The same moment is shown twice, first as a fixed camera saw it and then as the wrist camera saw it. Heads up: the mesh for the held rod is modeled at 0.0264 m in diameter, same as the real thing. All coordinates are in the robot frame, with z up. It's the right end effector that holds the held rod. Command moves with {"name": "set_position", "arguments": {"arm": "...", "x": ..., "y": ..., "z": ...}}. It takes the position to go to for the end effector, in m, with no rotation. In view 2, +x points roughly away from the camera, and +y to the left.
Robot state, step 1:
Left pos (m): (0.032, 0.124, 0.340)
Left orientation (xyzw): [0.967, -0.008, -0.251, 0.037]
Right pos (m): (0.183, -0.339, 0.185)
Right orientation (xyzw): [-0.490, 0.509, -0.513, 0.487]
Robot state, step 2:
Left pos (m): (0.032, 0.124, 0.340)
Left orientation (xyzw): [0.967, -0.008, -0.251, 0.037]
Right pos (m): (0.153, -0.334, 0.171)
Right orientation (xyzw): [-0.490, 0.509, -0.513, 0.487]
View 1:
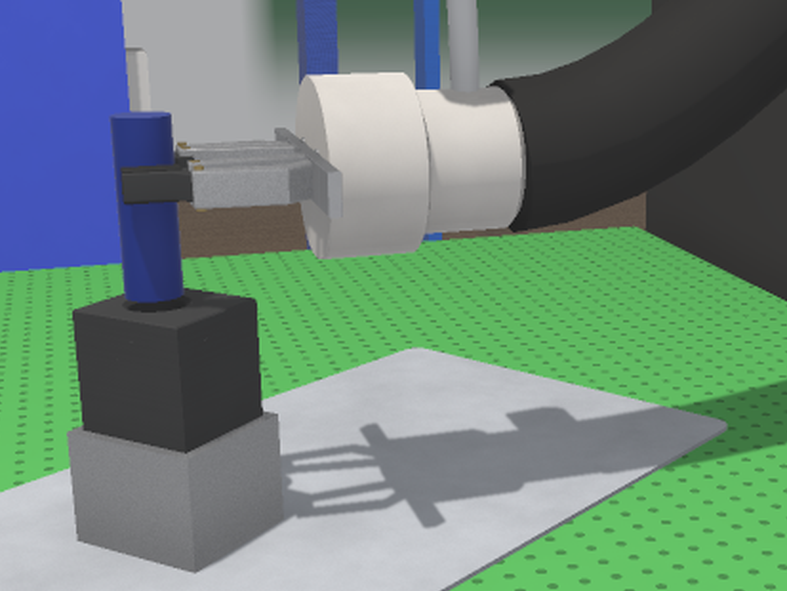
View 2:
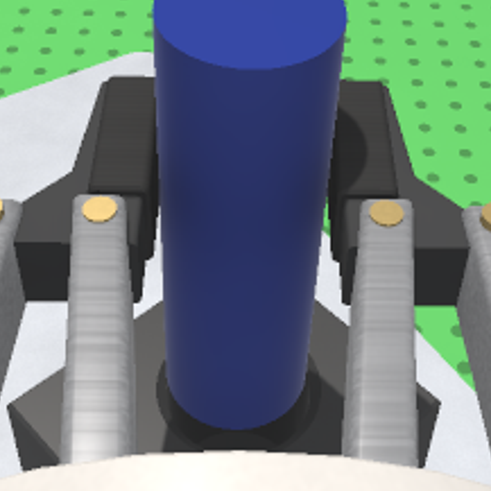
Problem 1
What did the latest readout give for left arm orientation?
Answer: [0.967, -0.008, -0.251, 0.037]
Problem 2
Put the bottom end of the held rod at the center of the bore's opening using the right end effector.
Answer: {"name": "set_position", "arguments": {"arm": "right", "x": 0.152, "y": -0.335, "z": 0.167}}
